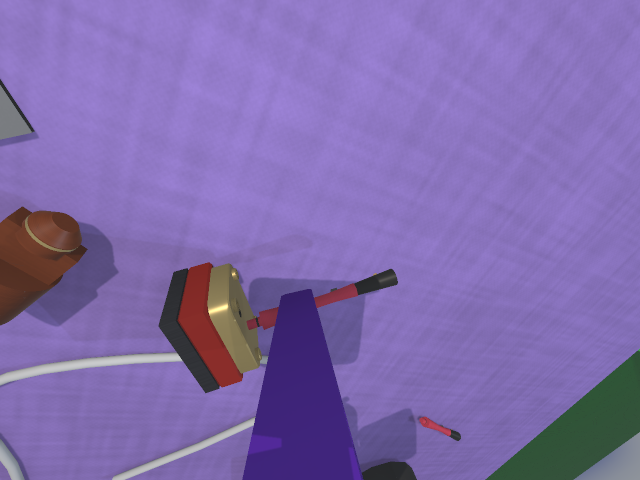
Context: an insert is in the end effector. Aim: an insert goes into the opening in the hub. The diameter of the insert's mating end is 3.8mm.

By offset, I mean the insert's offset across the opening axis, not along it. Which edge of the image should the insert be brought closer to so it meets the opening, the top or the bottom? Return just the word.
top

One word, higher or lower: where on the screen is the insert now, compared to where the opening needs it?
lower

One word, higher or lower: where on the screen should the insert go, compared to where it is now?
higher
